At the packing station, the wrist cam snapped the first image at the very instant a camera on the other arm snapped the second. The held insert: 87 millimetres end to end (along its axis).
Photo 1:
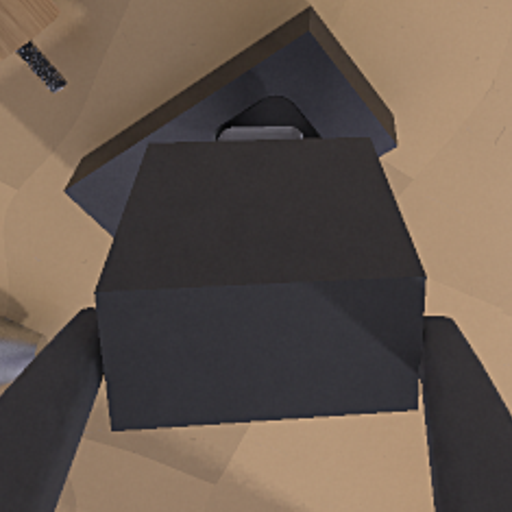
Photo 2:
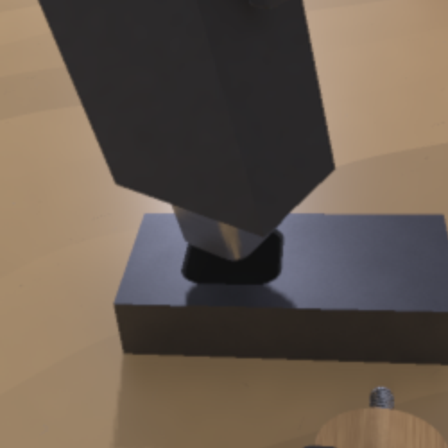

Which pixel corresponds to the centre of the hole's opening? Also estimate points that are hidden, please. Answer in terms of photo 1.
[271, 147]
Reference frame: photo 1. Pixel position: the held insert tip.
[261, 164]
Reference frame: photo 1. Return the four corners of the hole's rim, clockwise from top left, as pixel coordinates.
[206, 137], [280, 91], [334, 156], [263, 198]
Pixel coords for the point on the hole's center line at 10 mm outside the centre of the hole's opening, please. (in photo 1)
[268, 165]
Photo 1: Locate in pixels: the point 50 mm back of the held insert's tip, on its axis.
[263, 251]
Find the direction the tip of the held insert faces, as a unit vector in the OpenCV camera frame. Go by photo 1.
[-0.11, -0.35, 0.93]
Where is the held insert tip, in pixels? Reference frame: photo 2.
[235, 228]
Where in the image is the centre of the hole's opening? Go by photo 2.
[233, 253]
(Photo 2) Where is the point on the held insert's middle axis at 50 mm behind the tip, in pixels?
[188, 78]
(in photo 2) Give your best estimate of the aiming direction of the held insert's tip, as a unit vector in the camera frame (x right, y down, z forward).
[0.27, 0.75, 0.61]
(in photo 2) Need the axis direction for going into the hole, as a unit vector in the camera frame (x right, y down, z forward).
[0.09, 0.80, 0.59]
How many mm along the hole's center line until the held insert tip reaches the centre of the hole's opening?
10.5 mm
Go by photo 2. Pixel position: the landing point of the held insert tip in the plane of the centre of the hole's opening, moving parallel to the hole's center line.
[237, 256]
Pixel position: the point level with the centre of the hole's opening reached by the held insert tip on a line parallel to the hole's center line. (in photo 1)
[264, 145]
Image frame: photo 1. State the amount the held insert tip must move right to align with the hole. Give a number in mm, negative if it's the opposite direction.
2.0
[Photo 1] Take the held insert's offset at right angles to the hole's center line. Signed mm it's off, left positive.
2.0 mm
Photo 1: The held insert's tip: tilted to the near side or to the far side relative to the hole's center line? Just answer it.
far side
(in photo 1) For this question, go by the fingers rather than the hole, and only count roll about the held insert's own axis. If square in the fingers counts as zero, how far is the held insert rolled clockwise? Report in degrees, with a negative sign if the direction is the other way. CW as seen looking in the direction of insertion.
-1
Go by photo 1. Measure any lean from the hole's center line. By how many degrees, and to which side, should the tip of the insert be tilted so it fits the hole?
4° to the right
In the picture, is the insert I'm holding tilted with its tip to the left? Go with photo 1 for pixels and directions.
Yes
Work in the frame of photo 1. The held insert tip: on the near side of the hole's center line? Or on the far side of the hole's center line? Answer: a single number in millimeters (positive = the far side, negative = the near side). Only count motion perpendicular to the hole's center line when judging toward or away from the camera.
-0.3
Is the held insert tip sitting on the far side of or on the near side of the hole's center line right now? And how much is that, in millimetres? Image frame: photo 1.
near side, 0.3 mm
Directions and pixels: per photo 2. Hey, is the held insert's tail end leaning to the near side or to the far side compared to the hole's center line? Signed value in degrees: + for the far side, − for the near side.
-3
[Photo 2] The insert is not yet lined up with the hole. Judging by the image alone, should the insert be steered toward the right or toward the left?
Toward the left
